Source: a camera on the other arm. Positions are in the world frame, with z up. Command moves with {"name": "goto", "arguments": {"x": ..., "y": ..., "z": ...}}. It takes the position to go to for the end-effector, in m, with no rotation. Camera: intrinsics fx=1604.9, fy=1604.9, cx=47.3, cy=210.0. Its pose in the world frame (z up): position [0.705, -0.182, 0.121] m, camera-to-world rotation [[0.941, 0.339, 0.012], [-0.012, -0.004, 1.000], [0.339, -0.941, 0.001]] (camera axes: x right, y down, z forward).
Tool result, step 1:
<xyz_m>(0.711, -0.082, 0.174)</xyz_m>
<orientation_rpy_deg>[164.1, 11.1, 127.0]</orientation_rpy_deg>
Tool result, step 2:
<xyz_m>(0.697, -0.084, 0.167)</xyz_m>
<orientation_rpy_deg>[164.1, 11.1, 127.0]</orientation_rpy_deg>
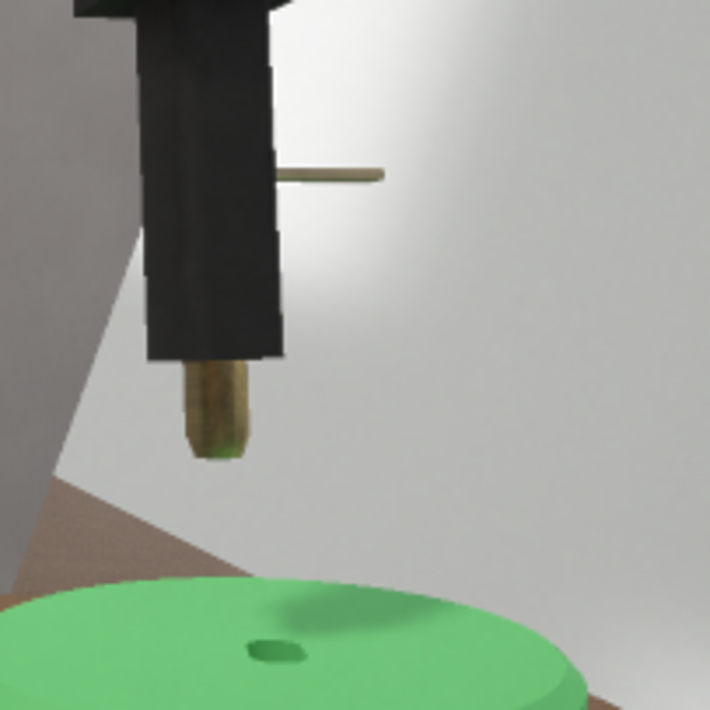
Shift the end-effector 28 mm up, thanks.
{"name": "goto", "arguments": {"x": 0.697, "y": -0.084, "z": 0.195}}
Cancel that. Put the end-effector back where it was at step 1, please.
{"name": "goto", "arguments": {"x": 0.711, "y": -0.082, "z": 0.174}}
